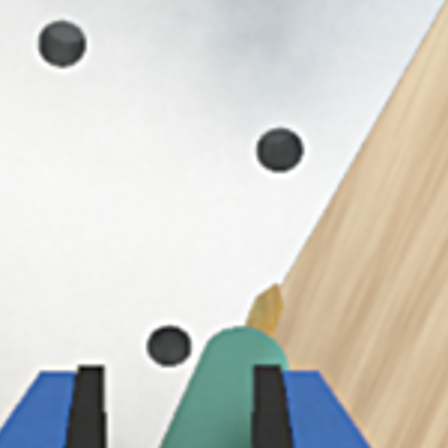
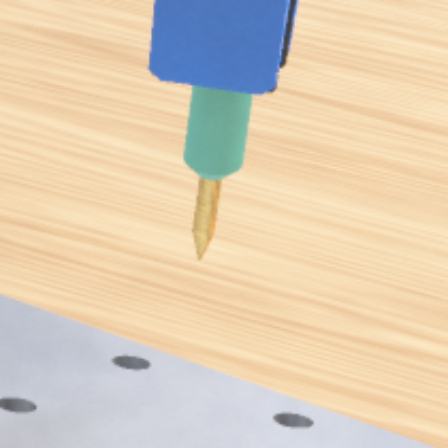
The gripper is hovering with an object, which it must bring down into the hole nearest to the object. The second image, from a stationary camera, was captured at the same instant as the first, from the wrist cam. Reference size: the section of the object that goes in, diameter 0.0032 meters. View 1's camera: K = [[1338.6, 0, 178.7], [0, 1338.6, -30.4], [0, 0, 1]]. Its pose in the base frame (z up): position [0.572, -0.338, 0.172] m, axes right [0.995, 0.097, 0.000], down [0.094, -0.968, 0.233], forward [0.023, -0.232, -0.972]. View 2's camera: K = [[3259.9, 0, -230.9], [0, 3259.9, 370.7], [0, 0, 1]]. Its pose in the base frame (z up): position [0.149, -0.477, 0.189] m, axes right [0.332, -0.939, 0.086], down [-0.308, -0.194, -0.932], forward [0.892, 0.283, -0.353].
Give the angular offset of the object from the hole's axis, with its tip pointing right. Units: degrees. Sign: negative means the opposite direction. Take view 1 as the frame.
14

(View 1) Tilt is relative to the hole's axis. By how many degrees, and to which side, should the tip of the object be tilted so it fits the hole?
14° to the left

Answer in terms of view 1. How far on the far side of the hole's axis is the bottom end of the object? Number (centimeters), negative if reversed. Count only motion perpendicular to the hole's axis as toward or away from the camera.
0.7

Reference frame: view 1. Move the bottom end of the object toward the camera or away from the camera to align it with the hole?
toward
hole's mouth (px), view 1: (279, 150)
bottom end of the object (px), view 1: (276, 284)
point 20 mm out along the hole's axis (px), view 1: (294, 223)
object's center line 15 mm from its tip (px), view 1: (247, 358)
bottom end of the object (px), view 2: (199, 259)
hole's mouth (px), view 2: (131, 362)
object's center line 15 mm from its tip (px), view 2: (211, 169)
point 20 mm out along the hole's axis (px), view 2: (148, 232)
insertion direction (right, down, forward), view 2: [-0.09, 0.93, 0.35]
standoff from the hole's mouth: 1.8 cm
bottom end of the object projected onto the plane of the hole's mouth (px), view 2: (183, 374)
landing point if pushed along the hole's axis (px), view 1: (265, 213)

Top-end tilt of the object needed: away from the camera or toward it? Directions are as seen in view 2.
The top end needs tilting 14° away from the camera.

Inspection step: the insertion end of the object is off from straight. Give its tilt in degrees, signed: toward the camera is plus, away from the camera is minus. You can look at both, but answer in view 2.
-14°

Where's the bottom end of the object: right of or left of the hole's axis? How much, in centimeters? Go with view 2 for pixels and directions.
0.8 cm right
